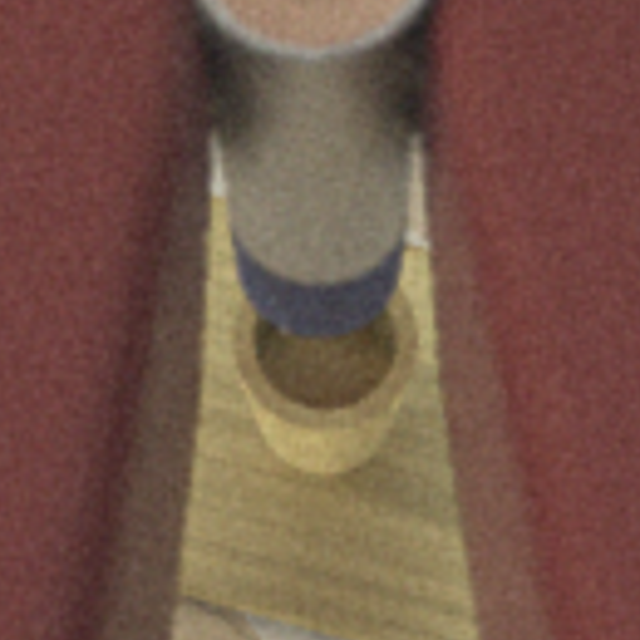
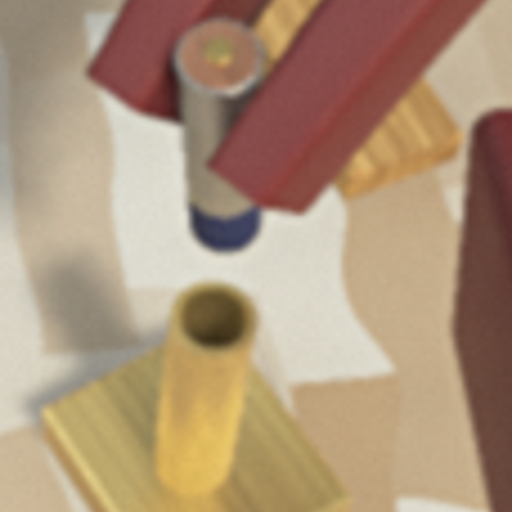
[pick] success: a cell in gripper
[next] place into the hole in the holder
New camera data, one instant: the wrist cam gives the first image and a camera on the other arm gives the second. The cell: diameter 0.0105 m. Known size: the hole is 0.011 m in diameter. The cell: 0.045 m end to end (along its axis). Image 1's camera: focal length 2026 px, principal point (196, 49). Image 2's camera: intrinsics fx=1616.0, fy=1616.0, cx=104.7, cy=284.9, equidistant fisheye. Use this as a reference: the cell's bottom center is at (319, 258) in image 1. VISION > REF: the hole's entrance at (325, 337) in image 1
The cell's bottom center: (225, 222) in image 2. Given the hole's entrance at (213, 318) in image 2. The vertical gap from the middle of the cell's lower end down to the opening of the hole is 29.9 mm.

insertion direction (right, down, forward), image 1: [0.06, 0.26, 0.96]

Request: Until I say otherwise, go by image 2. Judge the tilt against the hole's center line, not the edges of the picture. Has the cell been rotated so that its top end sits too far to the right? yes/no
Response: no

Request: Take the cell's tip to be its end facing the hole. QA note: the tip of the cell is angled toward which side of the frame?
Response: Right
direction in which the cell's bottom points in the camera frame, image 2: [0.08, 0.42, 0.91]

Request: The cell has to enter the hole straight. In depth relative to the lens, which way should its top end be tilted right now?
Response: Away from the lens

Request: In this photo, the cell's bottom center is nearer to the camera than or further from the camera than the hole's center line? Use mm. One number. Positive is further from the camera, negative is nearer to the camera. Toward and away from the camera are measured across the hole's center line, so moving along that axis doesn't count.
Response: -1

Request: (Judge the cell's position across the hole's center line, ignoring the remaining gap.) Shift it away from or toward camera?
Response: Away
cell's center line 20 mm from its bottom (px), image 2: (223, 153)
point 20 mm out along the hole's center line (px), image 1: (325, 300)
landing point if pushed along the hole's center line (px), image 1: (319, 321)
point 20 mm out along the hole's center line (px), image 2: (223, 252)
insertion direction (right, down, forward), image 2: [-0.02, 0.51, 0.86]
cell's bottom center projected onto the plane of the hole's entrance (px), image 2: (210, 325)
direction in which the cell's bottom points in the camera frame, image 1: [0.06, 0.40, 0.92]
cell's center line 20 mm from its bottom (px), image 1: (316, 144)

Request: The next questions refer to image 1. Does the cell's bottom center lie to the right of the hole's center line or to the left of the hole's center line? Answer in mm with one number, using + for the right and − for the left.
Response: 0
